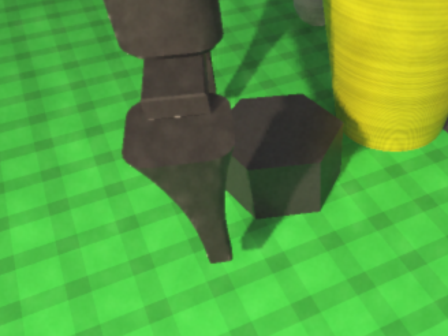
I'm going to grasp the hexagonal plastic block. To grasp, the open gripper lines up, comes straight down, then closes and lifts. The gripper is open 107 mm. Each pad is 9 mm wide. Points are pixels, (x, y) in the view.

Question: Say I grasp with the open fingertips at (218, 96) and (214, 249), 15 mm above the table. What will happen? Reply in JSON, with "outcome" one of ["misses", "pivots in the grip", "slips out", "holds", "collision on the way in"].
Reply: {"outcome": "slips out"}
